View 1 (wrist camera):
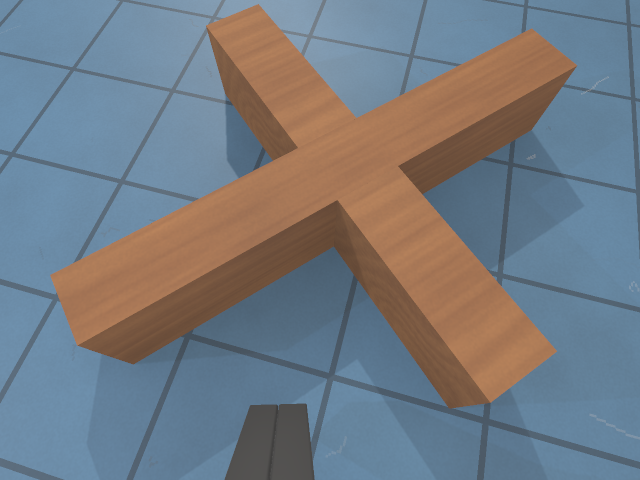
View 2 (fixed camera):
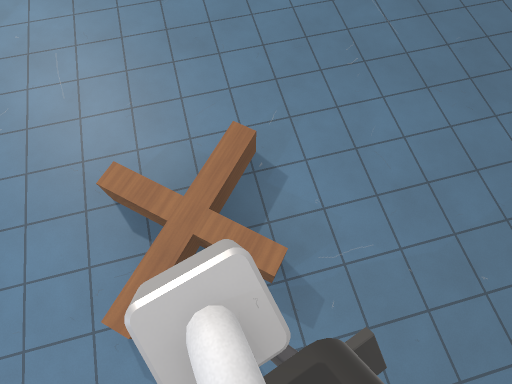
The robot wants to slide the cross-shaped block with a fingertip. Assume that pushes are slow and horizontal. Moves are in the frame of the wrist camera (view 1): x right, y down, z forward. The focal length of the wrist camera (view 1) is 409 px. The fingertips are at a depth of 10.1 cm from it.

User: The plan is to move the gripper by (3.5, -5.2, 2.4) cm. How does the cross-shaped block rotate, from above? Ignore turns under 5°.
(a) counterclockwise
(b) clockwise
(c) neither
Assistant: a
